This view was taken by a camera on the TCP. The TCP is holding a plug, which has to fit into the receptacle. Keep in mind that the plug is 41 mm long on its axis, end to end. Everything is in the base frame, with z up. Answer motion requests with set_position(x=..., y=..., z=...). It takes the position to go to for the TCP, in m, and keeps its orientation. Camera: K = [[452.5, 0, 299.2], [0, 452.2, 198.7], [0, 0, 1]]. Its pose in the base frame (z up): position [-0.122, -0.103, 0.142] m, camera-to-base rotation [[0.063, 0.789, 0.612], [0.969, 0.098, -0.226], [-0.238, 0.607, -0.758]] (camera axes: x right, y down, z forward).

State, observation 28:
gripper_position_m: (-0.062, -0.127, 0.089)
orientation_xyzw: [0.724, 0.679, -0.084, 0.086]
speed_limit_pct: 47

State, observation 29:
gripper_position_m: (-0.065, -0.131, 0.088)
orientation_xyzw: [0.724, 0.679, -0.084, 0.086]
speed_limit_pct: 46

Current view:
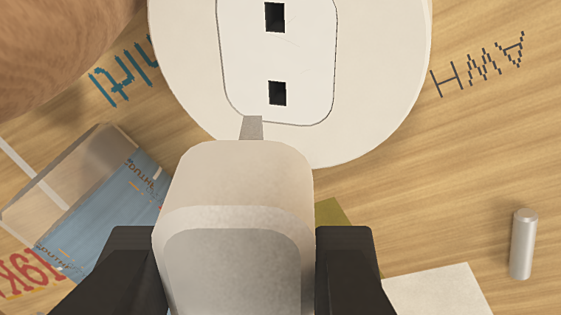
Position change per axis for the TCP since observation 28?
(-0.003, -0.004, -0.001)
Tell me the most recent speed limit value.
46%
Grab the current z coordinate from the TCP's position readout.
0.088
